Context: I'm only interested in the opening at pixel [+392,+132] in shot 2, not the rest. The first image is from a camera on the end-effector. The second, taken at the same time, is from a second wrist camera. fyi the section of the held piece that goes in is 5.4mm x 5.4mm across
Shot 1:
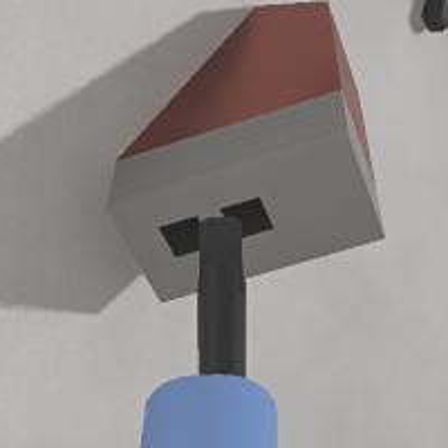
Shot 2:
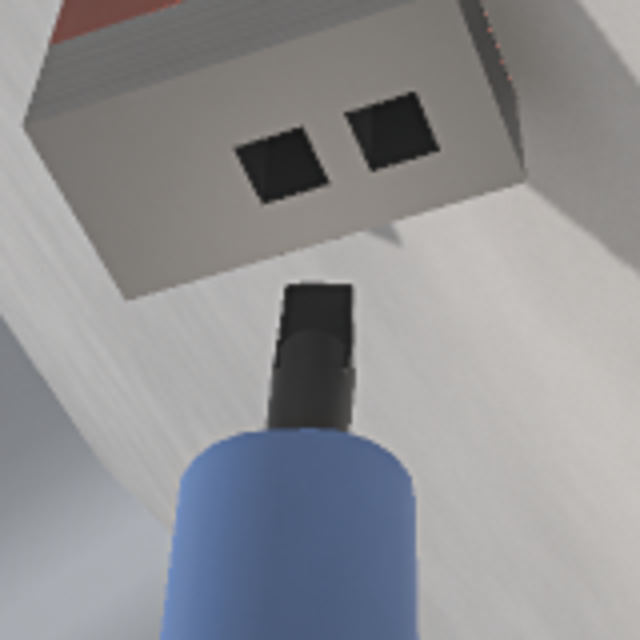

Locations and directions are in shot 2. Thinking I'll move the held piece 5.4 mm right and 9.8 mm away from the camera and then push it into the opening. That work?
Not yet. That move goes the wrong way. Tilt the held piece's tail end 7° away from the camera, pivoting on its leading end. Roll it 20° counterclockwise, as seen from its tail end. Shift the held piece 5.4 mm right and 9.8 mm toward the camera. Then guide it straight in.
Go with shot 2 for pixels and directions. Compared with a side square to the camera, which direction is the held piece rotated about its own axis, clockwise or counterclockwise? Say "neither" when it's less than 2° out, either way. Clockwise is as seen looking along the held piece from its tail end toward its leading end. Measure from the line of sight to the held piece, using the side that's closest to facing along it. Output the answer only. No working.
counterclockwise
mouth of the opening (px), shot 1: [186, 237]
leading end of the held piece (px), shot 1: [221, 225]
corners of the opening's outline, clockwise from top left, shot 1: [158, 227], [197, 215], [213, 246], [175, 257]
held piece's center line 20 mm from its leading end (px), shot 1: [221, 341]
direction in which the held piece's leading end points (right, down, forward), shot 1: [-0.07, -0.73, 0.68]
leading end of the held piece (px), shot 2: [322, 300]
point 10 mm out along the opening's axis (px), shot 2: [393, 202]
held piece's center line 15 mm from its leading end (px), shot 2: [310, 407]
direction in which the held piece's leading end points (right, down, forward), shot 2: [-0.03, -0.49, 0.87]
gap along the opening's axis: 10.0 mm
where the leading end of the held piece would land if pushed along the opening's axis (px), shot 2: [325, 227]
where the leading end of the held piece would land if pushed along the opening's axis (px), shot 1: [222, 183]
